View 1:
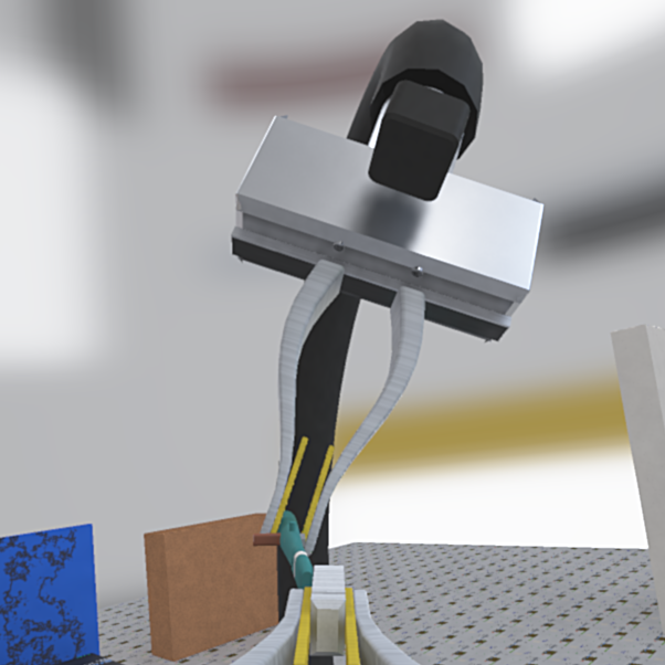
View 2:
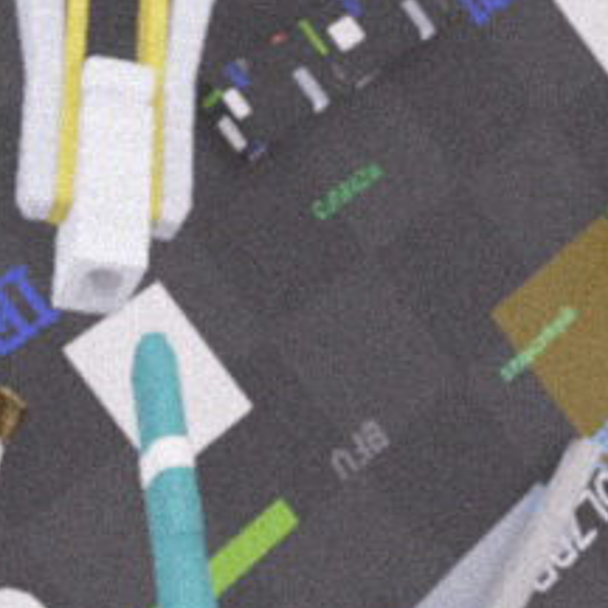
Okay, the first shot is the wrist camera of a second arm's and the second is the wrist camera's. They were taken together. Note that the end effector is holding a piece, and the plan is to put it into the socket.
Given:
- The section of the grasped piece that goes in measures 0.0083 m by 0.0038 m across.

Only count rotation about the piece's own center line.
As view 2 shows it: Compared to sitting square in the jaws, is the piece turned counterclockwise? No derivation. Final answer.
no
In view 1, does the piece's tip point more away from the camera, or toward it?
toward
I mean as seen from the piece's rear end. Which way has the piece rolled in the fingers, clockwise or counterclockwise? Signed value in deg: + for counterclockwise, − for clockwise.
-17
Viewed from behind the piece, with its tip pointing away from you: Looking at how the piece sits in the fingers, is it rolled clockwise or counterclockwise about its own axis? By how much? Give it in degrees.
clockwise, 17 deg
